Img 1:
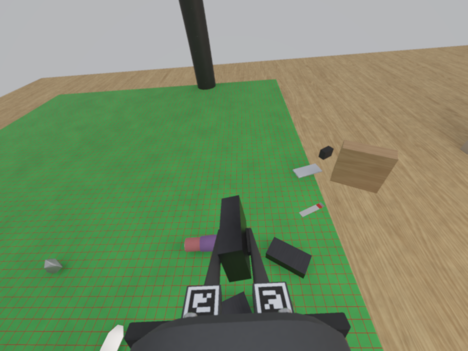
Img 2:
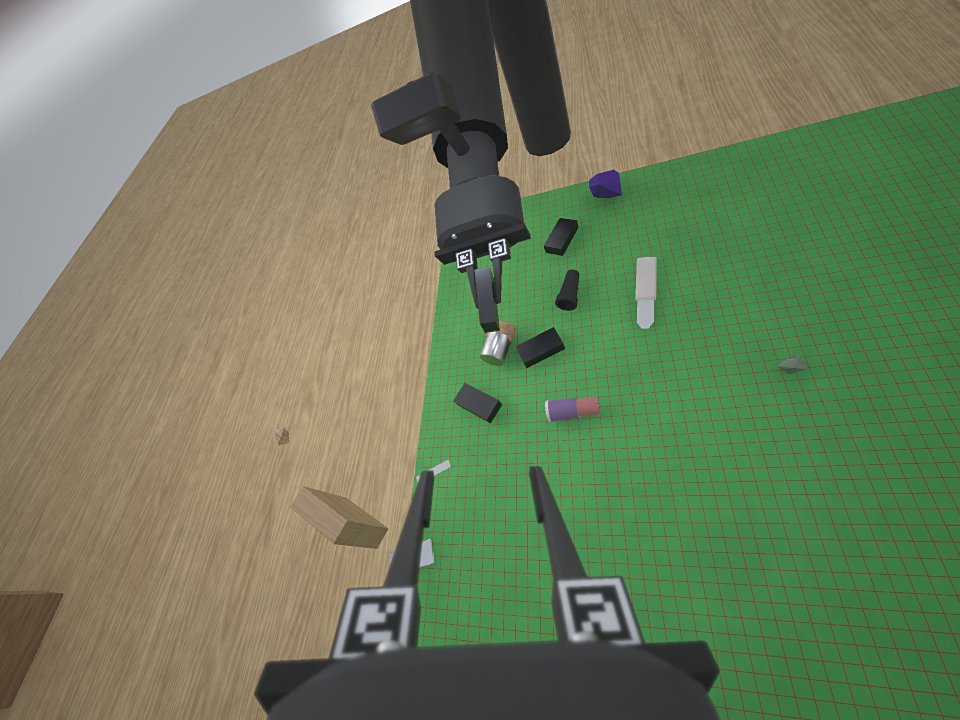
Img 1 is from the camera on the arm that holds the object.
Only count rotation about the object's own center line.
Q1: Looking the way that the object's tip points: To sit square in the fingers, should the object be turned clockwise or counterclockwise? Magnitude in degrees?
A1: clockwise, 12°

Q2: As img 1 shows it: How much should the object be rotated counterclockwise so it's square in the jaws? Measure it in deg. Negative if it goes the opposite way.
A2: -12

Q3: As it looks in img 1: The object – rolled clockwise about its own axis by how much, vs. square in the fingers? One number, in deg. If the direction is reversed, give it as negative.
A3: -12

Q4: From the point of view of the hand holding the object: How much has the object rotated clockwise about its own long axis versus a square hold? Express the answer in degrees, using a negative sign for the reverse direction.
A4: -12
